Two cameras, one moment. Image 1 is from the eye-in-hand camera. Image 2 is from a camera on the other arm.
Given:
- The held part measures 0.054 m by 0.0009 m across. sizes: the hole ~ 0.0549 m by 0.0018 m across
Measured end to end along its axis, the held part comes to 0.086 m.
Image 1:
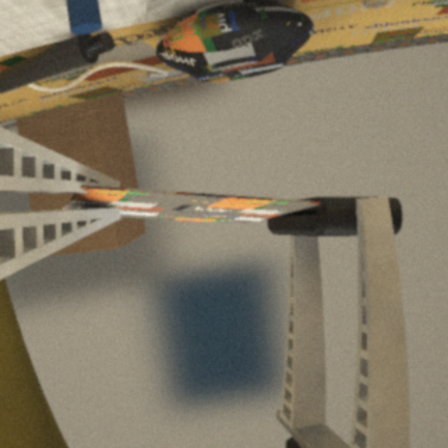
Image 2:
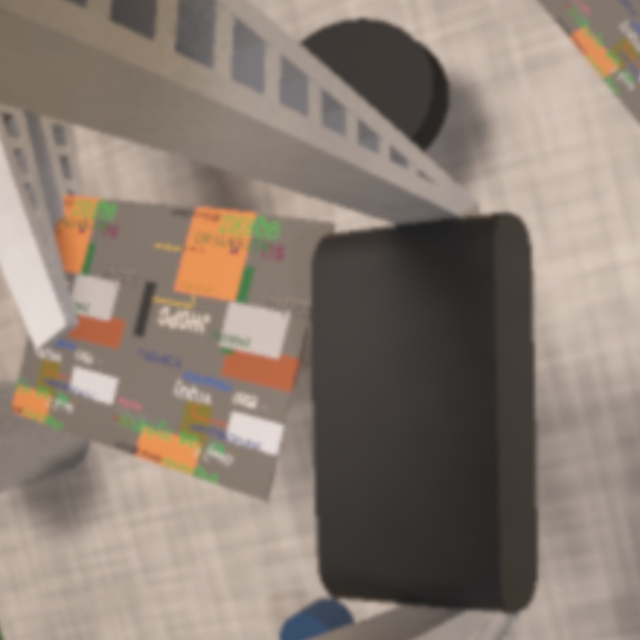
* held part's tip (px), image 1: (281, 213)
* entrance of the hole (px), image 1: (290, 213)
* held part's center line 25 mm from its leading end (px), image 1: (227, 210)
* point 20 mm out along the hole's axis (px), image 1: (246, 213)
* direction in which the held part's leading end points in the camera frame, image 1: [0.96, 0.05, 0.28]
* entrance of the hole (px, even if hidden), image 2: (334, 408)
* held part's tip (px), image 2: (299, 361)
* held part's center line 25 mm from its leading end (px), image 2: (206, 340)
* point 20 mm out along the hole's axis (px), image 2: (250, 410)
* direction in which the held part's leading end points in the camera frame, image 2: [0.87, 0.21, -0.44]
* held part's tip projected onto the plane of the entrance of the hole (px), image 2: (333, 359)
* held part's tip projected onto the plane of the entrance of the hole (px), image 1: (298, 213)
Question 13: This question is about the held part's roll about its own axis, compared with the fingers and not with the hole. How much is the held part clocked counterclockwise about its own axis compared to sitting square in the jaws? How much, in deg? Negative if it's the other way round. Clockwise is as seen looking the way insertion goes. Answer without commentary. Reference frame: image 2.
10
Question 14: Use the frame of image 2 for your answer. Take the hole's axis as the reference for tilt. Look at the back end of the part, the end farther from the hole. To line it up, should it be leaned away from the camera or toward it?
Toward it
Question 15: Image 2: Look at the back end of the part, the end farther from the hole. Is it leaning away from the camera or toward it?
Away
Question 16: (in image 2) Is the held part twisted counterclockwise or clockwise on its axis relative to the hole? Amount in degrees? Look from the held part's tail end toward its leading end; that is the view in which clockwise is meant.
7° counterclockwise
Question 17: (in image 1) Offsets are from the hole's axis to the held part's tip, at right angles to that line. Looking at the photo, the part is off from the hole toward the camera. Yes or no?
Yes
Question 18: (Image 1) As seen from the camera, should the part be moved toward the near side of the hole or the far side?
far
